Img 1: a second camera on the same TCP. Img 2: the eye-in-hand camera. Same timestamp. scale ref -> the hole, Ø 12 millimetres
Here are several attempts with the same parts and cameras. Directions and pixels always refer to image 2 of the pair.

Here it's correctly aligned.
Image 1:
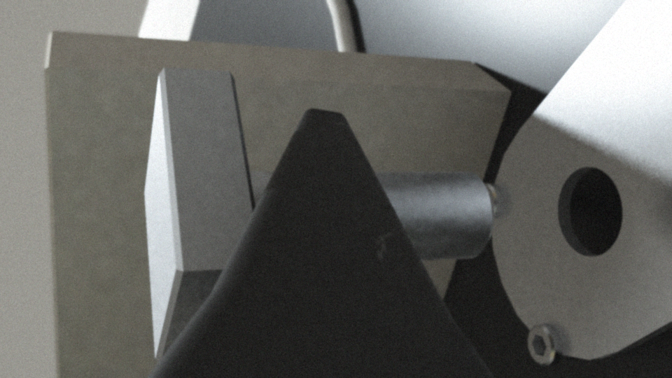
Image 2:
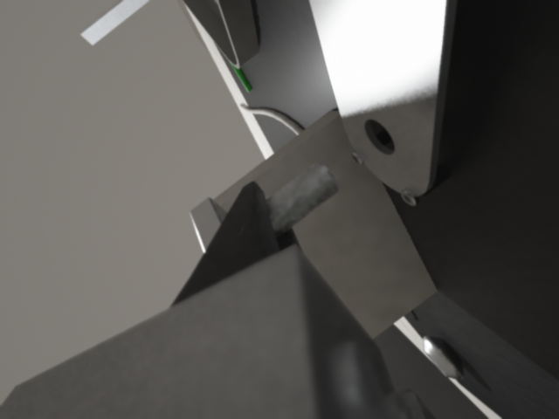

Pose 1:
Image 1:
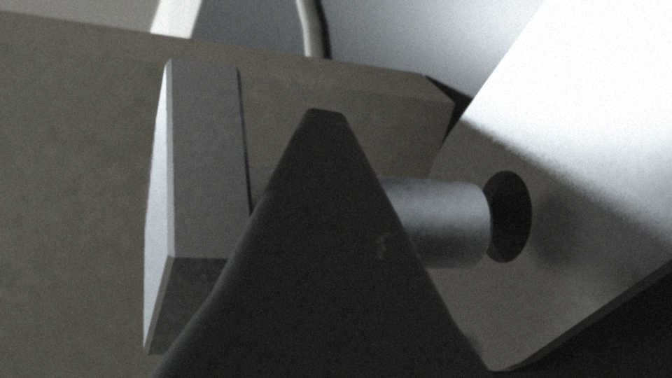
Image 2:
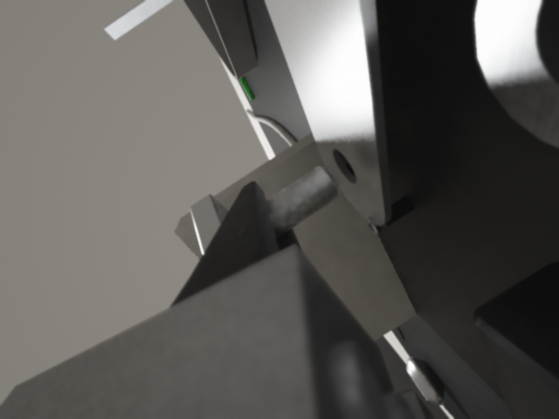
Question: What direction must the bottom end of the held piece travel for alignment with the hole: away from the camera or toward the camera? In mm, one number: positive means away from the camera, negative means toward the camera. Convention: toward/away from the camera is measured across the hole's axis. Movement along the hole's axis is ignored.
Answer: 2

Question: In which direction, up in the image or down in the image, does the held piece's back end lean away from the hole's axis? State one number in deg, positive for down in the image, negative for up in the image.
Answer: 1
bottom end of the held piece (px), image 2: (331, 179)
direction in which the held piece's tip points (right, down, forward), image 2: [0.83, -0.55, -0.04]

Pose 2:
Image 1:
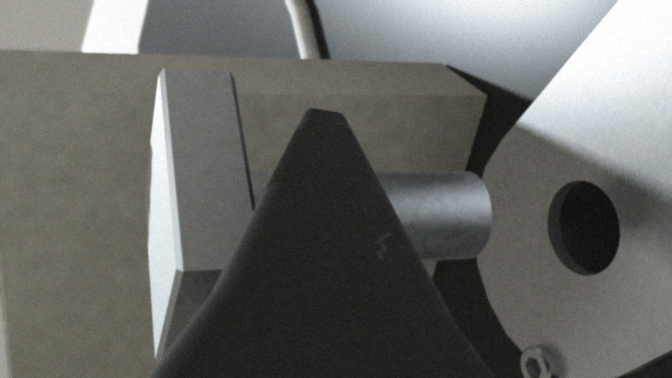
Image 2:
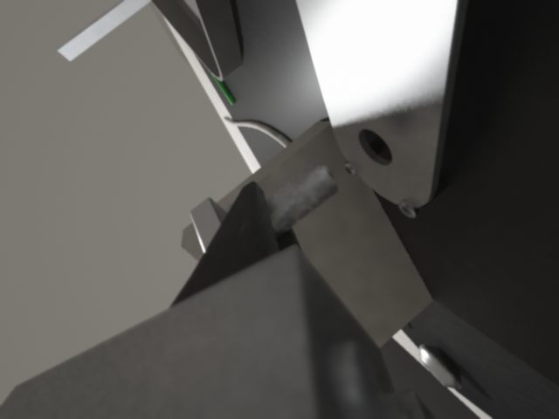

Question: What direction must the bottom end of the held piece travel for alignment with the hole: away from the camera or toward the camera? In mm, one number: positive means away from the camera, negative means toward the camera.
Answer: -5

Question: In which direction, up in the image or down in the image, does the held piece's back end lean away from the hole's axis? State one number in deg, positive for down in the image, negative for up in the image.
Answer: -2
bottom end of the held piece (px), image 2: (329, 175)
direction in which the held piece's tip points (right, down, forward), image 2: [0.80, -0.60, -0.02]
